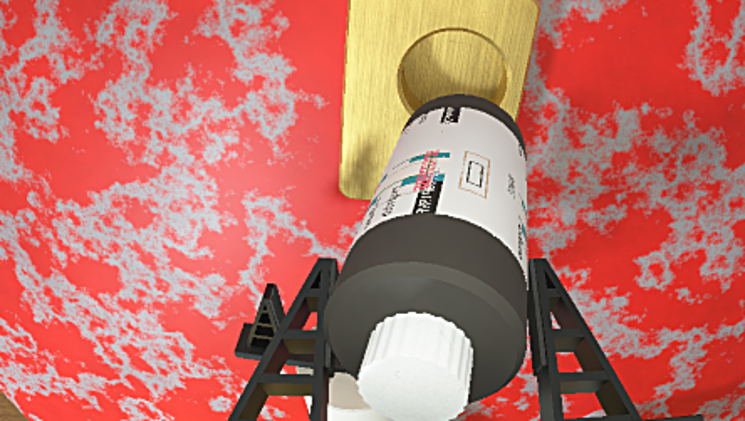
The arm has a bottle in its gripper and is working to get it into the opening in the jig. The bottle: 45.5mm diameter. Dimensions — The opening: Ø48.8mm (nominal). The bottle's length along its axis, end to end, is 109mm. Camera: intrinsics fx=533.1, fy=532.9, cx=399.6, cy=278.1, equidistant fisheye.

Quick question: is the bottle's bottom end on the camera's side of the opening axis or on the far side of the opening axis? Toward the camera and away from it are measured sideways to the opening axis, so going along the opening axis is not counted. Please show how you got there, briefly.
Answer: Leading end at (462, 150), opening at (454, 82)
Gap along the axis ≈ 60.3 mm
Pushed straight in, it lands at (457, 92)
Its miss has a component of 10.2 px away from the camera
Scale that way ≈ 2.02 px/mm
Offset = 10.2 / 2.02 = 5.0 mm
=> Far side
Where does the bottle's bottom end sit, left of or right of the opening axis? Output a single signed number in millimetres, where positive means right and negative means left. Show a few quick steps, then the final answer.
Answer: Leading end at (462, 150), opening at (454, 82)
Gap along the axis ≈ 60.3 mm
Pushed straight in, it lands at (457, 92)
Its miss has a component of 2.3 px right
Scale that way ≈ 2.19 px/mm
Offset = 2.3 / 2.19 = 1.1 mm
=> 1.1
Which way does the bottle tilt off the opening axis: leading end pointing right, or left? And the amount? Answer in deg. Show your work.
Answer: Leading end at (462, 150)
50 mm back along its center line: (446, 228)
If it were straight, that would be at (468, 230)
The difference has a component of 21.2 px left
At about 3.52 px/mm, that's 21.2 / 3.52 = 6.0 mm
Its tail end leans asin(6.0 / 50) = 7° that way, so its leading end points right
=> 7° right
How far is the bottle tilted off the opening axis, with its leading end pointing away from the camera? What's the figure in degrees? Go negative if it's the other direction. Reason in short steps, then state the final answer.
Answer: If it were straight, the bottle would be seen about 27° from end-on
It's seen about 27° from end-on
Its tail end leans 27 - 27 = 0°
=> 0
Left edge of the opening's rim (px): (401, 87)
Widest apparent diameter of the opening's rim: 107 px
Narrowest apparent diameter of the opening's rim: 98 px
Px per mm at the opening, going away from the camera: 2.0
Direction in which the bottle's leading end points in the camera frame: [0.19, -0.64, 0.75]
